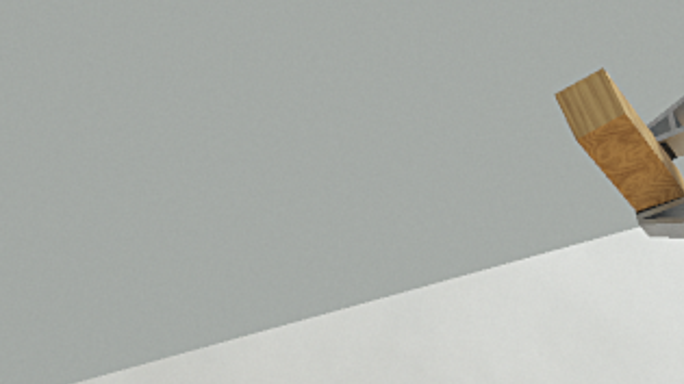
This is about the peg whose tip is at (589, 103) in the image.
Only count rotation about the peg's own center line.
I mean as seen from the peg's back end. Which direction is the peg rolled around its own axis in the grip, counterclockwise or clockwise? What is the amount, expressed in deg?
11° clockwise
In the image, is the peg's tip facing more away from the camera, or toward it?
Toward
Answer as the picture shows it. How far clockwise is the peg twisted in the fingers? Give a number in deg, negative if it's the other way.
-11
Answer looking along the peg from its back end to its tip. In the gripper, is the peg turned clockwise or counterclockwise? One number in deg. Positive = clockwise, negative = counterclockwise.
11
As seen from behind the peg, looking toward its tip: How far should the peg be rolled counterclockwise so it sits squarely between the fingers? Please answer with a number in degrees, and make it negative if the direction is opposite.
11
